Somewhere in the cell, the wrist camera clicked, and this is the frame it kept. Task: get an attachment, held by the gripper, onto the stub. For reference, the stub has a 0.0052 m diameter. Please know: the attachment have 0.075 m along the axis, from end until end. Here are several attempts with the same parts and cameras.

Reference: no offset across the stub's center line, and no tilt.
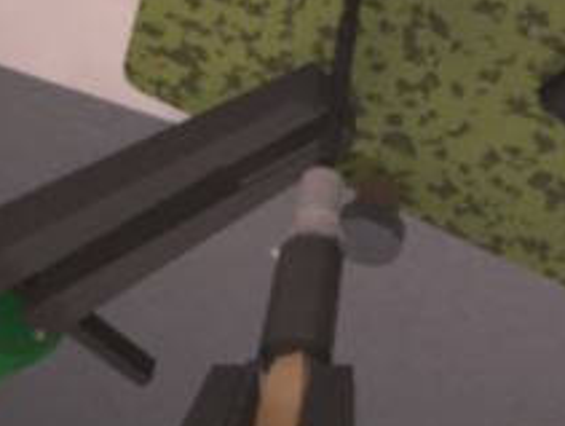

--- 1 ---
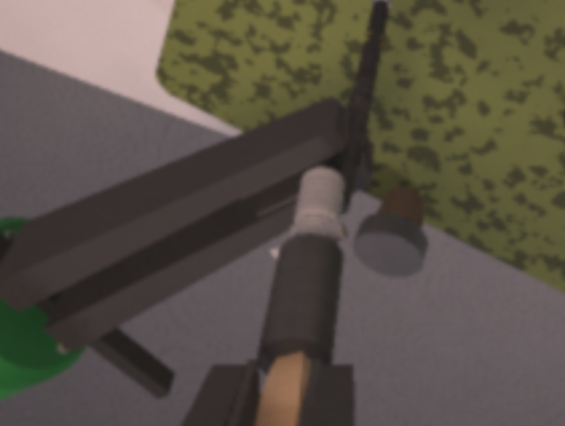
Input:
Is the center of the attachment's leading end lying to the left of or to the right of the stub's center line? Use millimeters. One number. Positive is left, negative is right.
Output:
+5

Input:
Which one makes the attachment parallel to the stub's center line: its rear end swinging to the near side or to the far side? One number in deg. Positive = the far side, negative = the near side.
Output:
+2

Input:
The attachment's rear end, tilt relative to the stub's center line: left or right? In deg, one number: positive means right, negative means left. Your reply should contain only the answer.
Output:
+3

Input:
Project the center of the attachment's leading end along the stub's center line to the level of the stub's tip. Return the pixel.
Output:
[323, 179]

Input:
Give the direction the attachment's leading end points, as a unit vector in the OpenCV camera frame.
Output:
[0.00, -0.56, 0.83]

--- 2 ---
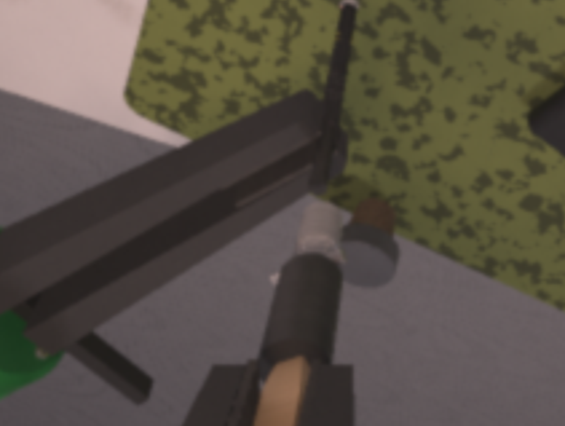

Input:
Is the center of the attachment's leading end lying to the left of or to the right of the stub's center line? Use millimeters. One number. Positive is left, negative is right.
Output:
-3

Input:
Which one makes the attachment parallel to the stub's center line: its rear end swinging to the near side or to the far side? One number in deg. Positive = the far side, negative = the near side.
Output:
+9

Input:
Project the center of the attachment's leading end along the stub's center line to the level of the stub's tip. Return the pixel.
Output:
[327, 188]

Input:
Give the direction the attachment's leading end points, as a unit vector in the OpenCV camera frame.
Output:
[-0.01, -0.39, 0.92]

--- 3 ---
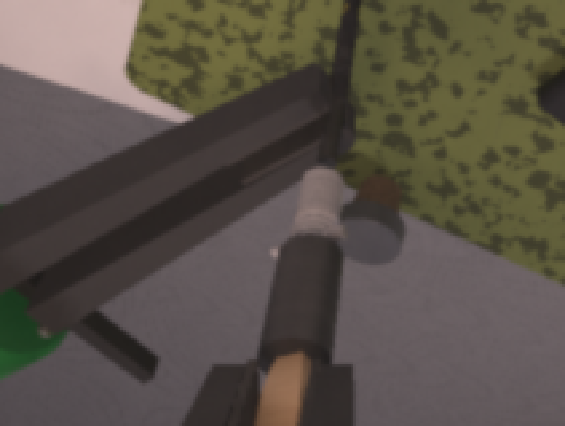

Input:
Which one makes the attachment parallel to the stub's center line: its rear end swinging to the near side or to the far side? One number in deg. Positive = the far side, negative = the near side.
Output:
0

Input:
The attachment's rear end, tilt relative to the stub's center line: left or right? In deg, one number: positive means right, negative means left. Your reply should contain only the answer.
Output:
0

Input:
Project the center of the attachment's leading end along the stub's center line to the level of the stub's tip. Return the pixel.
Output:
[326, 158]

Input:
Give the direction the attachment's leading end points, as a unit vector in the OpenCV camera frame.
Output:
[0.00, -0.56, 0.83]
